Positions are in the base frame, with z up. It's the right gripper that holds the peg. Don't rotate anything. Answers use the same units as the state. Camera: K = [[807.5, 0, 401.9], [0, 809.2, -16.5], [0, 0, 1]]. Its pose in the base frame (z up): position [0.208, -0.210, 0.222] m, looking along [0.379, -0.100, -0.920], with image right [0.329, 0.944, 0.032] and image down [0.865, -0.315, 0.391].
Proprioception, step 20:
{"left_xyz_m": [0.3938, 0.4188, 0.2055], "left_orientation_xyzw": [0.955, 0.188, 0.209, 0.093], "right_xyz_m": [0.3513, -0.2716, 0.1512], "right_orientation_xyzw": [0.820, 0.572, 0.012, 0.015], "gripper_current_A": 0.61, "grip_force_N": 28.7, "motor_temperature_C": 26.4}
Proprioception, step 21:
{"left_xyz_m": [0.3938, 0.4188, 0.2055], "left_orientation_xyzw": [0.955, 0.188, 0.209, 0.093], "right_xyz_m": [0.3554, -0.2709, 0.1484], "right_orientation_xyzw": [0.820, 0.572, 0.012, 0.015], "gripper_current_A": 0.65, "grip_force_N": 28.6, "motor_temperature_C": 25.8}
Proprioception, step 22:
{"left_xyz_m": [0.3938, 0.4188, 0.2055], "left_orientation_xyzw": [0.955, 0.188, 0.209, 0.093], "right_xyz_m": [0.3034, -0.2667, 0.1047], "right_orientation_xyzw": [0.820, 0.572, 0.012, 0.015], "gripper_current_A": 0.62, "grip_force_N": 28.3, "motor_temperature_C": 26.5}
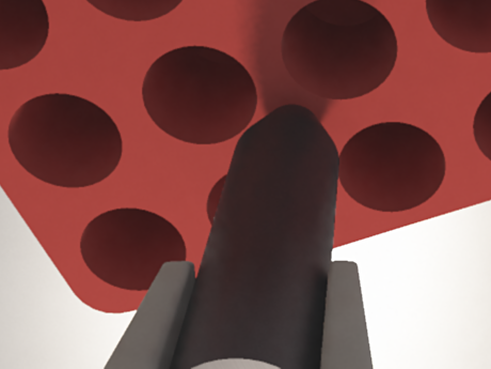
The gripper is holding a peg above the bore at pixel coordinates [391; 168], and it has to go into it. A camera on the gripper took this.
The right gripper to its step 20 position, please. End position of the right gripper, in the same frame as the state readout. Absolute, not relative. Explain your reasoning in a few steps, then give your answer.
Now at [0.3034, -0.2667, 0.1047]
Move by [0.0479, -0.0049, 0.0465]
x: 0.3034 + 0.0479 = 0.3513
y: -0.2667 - 0.0049 = -0.2716
z: 0.1047 + 0.0465 = 0.1512
Final answer: [0.3513, -0.2716, 0.1512]
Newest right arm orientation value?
[0.820, 0.572, 0.012, 0.015]
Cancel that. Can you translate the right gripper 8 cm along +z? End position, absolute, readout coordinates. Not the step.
[0.3034, -0.2667, 0.1847]
